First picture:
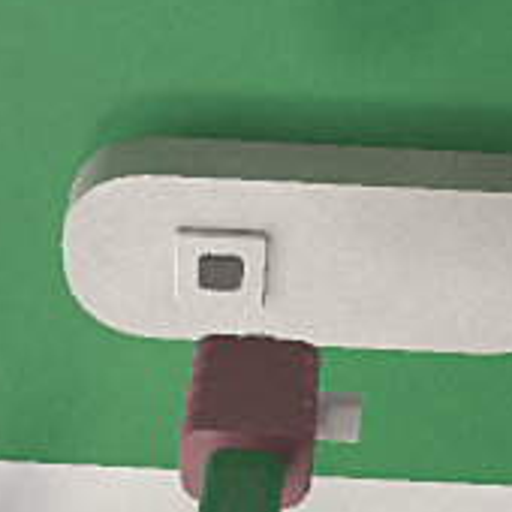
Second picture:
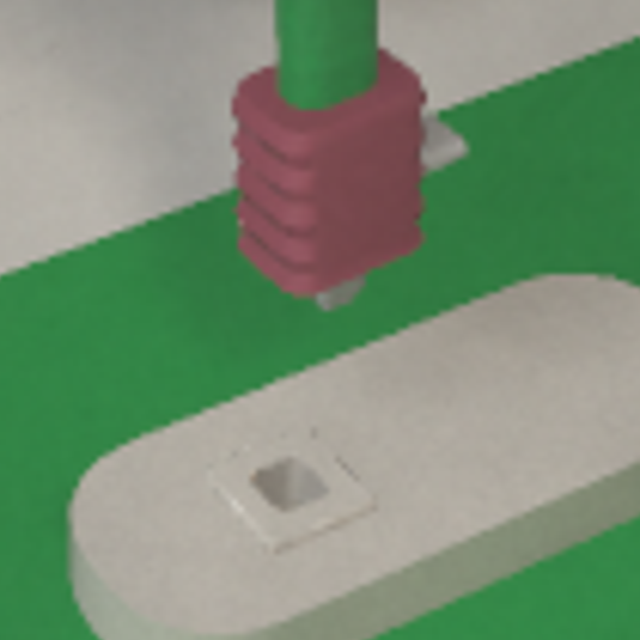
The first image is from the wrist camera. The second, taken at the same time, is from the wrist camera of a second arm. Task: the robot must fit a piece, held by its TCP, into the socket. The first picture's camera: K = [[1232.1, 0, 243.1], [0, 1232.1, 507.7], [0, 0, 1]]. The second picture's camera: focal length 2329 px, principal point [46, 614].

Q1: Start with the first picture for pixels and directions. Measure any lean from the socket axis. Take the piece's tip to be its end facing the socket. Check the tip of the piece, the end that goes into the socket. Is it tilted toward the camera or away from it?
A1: Away from it

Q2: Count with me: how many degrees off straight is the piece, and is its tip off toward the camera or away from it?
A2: 5.2 degrees, away from the camera.

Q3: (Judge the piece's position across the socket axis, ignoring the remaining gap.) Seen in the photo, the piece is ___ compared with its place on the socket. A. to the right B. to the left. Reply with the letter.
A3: A

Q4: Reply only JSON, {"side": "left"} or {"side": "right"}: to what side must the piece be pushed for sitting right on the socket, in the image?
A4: {"side": "left"}

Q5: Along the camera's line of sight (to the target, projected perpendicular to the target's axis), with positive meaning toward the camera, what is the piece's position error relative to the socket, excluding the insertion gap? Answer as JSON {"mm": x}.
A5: {"mm": 4.0}

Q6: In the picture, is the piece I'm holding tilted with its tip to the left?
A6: No

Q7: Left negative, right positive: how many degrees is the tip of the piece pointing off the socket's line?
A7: 3.0°

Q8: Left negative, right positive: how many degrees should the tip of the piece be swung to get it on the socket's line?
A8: -3.0°
